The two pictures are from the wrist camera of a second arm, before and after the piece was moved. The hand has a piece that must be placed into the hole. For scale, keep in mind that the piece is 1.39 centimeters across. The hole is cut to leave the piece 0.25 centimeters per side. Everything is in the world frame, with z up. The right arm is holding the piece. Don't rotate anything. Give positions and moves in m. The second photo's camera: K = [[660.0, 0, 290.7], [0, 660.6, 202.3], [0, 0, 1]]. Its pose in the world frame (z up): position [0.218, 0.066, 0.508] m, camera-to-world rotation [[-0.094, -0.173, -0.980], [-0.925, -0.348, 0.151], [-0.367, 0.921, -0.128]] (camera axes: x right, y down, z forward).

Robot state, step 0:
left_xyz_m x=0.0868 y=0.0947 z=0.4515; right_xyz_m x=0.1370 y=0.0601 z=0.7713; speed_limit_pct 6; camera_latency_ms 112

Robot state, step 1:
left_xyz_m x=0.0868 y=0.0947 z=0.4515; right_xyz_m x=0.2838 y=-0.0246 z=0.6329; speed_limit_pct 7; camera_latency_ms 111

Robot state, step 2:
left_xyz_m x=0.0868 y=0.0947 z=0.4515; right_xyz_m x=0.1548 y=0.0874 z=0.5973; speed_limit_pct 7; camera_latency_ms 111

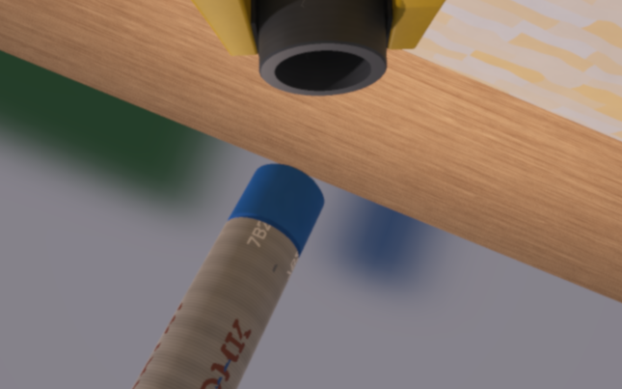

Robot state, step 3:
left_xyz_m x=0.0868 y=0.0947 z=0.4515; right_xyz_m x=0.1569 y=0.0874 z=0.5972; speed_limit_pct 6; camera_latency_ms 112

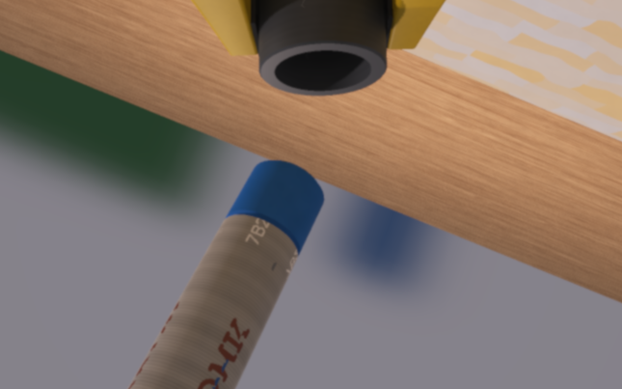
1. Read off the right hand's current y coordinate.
0.0874
